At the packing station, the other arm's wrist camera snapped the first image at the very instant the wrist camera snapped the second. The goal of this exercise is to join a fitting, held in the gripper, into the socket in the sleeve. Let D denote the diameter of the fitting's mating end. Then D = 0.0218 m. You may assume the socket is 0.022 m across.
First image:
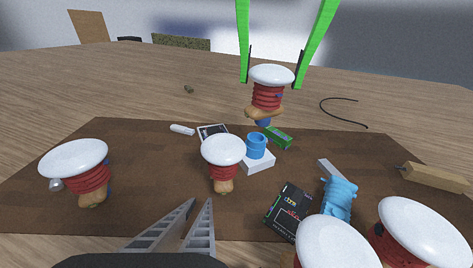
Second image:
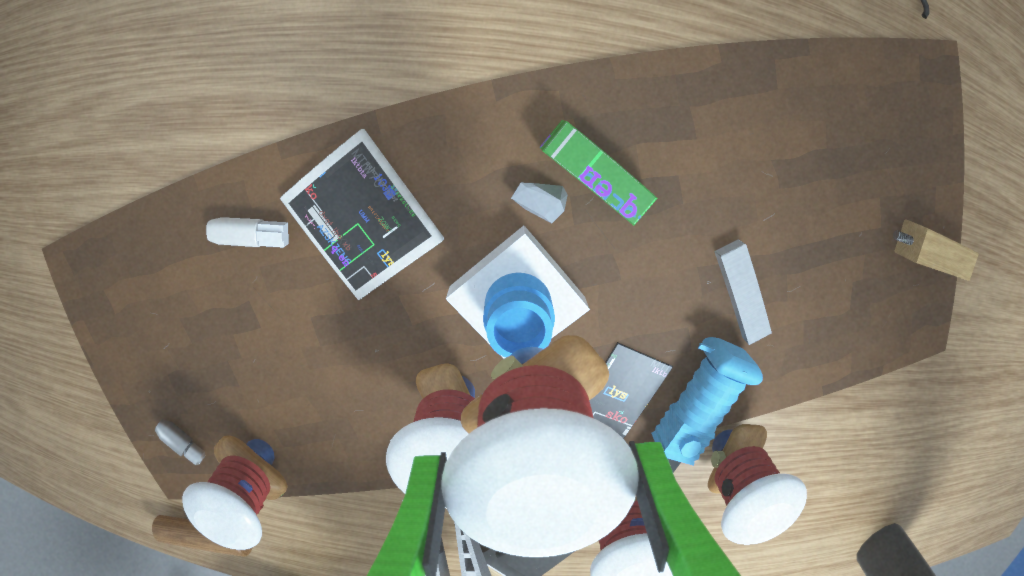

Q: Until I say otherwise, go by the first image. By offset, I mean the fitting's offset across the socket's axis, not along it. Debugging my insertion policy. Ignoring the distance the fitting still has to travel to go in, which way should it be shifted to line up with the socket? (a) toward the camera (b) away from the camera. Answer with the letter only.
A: b
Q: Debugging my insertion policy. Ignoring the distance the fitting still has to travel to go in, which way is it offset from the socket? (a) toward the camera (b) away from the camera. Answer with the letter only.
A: a
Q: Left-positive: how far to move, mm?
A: 4 mm
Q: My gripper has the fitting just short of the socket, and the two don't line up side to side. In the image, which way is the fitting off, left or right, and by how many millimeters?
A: Right, 4 mm
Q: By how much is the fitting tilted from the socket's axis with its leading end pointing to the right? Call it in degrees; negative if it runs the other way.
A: 0
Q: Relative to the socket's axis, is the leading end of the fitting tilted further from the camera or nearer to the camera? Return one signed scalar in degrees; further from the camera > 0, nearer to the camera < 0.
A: 0
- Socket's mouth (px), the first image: (256, 137)
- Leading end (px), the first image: (261, 123)
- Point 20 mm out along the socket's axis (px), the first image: (258, 126)
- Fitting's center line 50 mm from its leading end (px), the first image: (268, 88)
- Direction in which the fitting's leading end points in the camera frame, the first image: [-0.07, 0.82, 0.56]
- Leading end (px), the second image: (531, 368)
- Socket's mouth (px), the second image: (519, 331)
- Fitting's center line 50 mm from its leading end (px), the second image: (537, 453)
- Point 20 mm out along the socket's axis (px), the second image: (520, 353)
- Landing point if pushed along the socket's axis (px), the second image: (528, 337)
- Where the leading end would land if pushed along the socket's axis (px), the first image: (258, 138)
